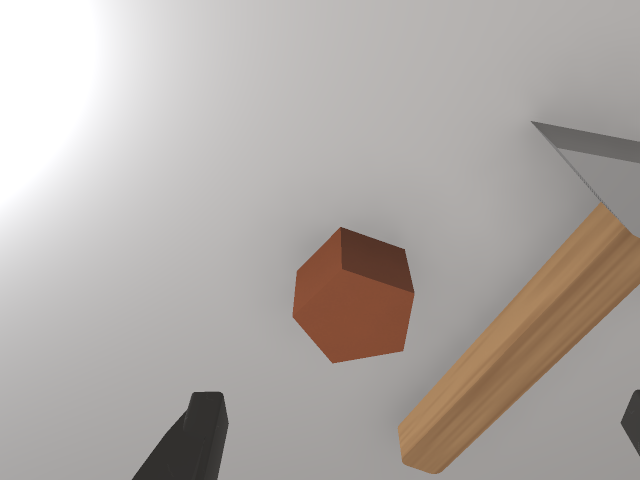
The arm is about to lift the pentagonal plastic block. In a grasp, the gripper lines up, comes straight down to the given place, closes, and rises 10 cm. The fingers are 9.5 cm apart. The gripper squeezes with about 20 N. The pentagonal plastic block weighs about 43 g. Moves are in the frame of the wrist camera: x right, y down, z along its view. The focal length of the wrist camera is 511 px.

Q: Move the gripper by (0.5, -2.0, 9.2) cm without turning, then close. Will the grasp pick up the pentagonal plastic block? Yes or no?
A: Yes

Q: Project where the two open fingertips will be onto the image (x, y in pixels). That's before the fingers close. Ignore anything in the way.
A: (277, 288) and (505, 286)

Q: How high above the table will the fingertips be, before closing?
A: 1.4 cm

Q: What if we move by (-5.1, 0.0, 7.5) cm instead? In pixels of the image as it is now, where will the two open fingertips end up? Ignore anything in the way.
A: (131, 344) and (376, 342)

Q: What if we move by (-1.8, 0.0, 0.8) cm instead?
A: (161, 397) and (533, 395)

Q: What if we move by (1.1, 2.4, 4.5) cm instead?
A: (283, 436) and (576, 435)
